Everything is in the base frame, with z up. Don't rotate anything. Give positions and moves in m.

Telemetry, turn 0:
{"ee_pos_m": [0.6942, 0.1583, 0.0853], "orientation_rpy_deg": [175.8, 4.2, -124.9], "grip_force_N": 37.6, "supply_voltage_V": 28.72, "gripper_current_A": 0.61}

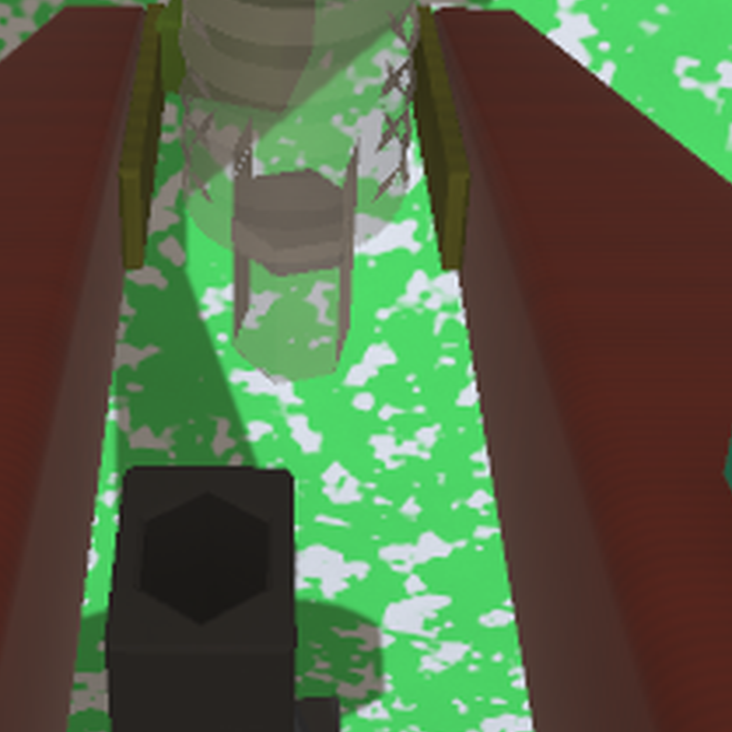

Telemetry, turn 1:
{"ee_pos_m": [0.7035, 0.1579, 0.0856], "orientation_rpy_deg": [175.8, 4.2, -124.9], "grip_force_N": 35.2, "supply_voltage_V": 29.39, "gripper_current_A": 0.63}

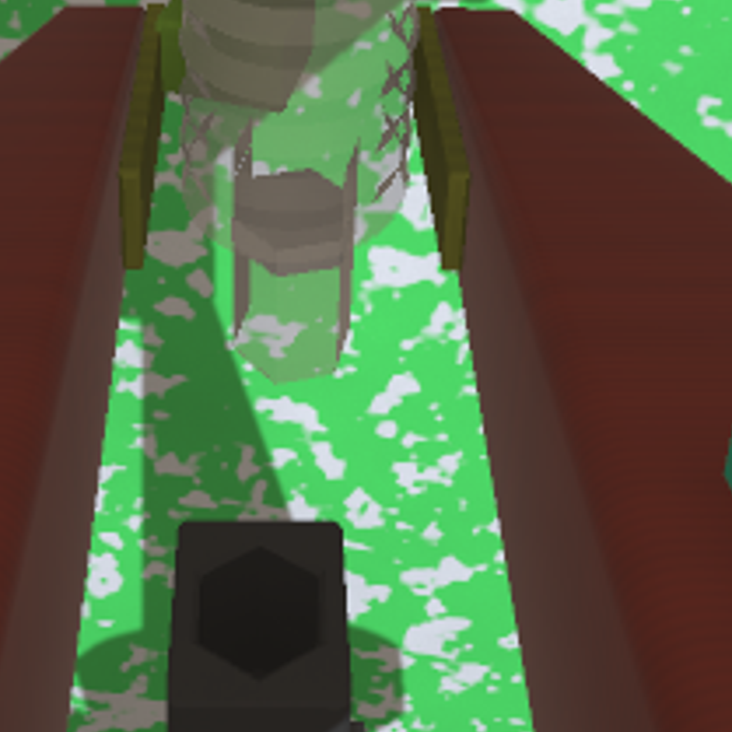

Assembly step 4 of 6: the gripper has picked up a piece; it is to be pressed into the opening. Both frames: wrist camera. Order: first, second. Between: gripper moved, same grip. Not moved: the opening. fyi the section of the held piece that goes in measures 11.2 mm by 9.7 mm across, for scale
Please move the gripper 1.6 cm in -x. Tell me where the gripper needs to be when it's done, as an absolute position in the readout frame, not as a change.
[0.6875, 0.1579, 0.0856]
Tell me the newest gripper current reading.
0.63 A
